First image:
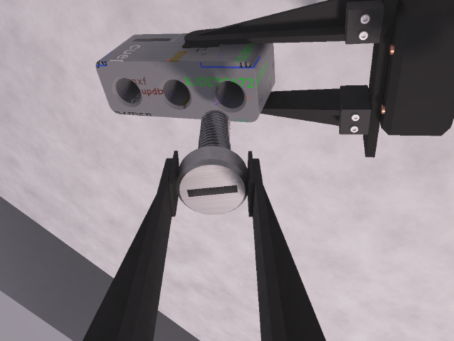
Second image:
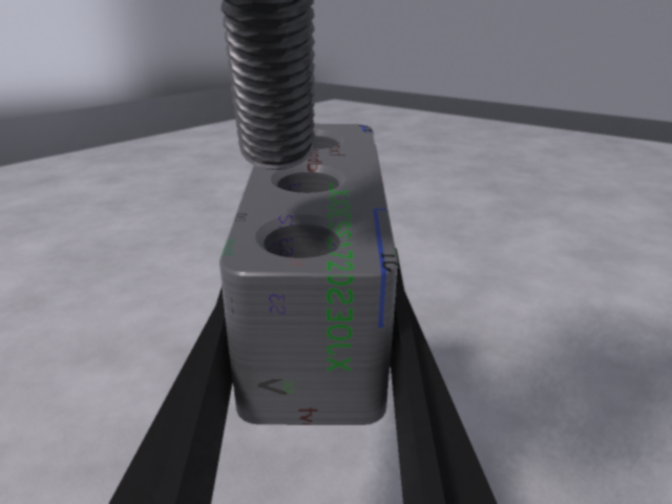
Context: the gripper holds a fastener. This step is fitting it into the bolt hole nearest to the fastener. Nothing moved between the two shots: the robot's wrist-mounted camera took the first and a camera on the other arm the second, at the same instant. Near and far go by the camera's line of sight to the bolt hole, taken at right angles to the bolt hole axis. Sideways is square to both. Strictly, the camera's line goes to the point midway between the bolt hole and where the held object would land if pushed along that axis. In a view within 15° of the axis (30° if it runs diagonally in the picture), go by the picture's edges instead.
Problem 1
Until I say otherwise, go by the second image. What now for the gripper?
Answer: Swing the fastener's back end 19 deg away from the viewer, pivoting on its tip. Move the fastener 4.6 mm to the right and 2.0 mm toward the viewer. Then guide it straight in.
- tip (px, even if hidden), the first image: [215, 122]
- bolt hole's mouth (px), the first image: [228, 96]
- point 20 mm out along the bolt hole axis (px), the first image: [217, 114]
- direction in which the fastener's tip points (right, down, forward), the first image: [0.00, -0.61, 0.79]
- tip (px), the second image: [277, 147]
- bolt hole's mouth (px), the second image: [301, 234]
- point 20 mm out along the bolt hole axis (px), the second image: [299, 149]
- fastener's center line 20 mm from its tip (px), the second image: [271, 60]
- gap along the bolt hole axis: 19.9 mm
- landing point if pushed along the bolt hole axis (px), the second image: [281, 231]
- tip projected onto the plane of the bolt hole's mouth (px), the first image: [227, 103]
